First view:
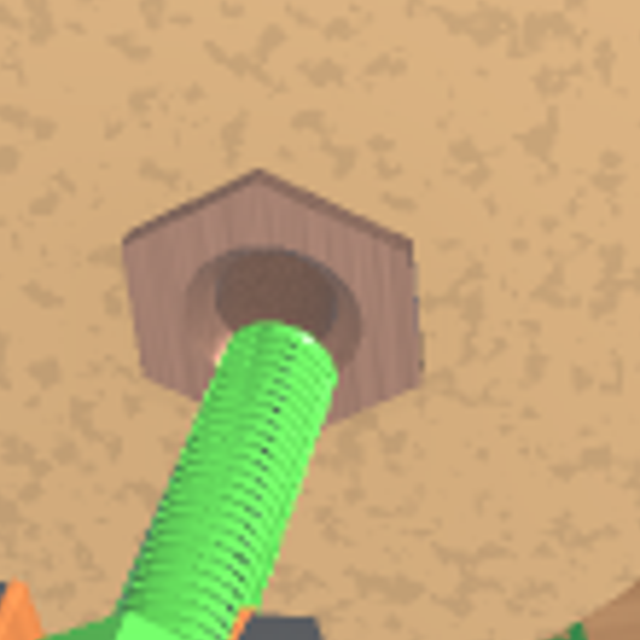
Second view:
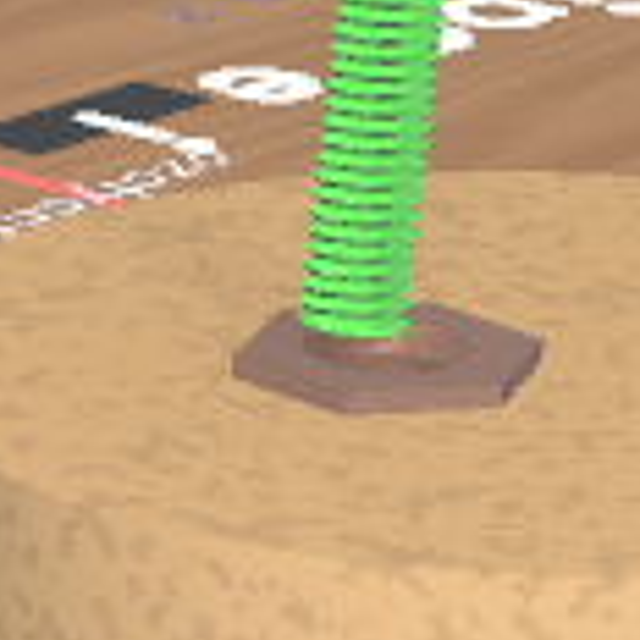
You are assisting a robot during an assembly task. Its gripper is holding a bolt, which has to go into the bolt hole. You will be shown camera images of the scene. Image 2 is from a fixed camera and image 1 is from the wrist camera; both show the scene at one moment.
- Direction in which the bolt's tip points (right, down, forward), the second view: [-0.11, 0.95, 0.28]
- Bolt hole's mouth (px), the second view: [388, 346]
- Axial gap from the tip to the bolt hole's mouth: 1 mm
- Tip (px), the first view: [281, 364]
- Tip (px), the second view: [350, 326]
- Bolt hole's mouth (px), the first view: [272, 319]
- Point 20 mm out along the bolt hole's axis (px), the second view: [397, 69]
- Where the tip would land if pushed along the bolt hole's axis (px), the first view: [282, 358]
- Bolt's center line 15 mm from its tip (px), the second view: [377, 116]
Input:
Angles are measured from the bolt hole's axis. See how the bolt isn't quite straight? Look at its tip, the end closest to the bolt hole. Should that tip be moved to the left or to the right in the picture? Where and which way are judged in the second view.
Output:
Right
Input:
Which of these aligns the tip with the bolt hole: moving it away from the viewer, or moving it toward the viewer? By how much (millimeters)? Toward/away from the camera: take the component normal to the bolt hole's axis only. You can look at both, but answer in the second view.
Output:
2 mm toward
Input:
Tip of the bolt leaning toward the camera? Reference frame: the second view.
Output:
Yes
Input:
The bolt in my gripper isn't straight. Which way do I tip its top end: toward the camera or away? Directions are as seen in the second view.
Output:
Toward the camera.
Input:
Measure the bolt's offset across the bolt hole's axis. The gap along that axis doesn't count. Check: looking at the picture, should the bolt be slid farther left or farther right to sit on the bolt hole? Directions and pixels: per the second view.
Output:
Farther right
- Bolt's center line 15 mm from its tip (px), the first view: [223, 513]
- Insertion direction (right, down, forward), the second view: [-0.01, 0.93, 0.38]
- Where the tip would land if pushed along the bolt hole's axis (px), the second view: [350, 335]
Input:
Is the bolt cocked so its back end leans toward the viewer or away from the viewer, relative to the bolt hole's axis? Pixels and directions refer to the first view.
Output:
Away
